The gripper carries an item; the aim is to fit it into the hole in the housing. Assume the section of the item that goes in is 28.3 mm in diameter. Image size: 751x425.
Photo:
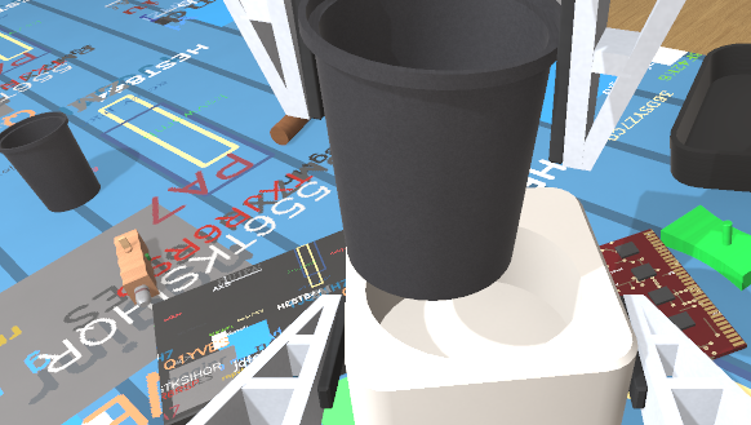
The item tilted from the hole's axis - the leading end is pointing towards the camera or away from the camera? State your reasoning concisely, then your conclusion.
Leading end at (430,244)
30 mm back along its center line: (434,79)
If it were straight, that would be at (423,76)
The difference has a component of 2.9 px towards the camera
At about 3.08 px/mm, that's 2.9 / 3.08 = 0.9 mm
Its rear end leans asin(0.9 / 30) = 2° that way, so its leading end points away from the camera
Final answer: away
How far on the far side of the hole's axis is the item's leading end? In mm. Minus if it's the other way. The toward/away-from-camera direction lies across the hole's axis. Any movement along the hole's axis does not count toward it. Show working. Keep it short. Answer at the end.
Leading end at (430,244), hole at (474,282)
Gap along the axis ≈ 11.2 mm
Pushed straight in, it lands at (432,293)
Its miss has a component of 10.7 px towards the camera
Scale that way ≈ 3.56 px/mm
Offset = 10.7 / 3.56 = 3.0 mm
Final answer: -3.0
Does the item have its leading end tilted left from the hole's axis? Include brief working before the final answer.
Leading end at (430,244)
30 mm back along its center line: (434,79)
If it were straight, that would be at (423,76)
The difference has a component of 10.6 px right
At about 7.01 px/mm, that's 10.6 / 7.01 = 1.5 mm
Its rear end leans asin(1.5 / 30) = 3° that way, so its leading end points left
Final answer: yes
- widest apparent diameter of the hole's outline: 216 px
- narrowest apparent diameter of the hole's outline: 140 px
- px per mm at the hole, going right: 5.4
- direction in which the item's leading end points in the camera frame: [-0.07, 0.72, 0.69]
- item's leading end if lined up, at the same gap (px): (474,233)
